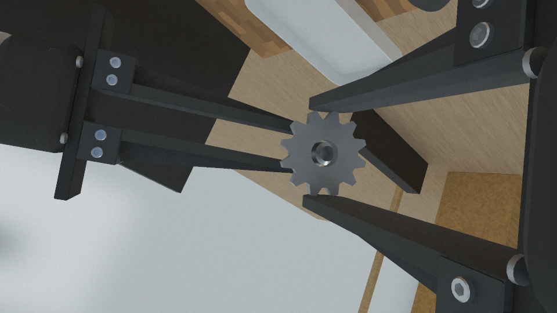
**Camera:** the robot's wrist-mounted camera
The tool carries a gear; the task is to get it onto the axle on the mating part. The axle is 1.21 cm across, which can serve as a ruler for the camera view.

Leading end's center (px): x=320, y=153
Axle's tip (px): x=327, y=153
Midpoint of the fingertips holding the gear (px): x=320, y=153
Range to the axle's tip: 19.1 cm
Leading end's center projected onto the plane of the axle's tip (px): x=319, y=153
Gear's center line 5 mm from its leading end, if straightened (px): x=323, y=153
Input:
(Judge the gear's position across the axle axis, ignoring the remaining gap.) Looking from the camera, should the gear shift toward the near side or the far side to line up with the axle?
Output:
Far side
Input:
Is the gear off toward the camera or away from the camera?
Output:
toward the camera
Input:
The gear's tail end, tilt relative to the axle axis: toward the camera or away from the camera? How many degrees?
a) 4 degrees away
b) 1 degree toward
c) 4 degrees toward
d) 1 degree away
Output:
c
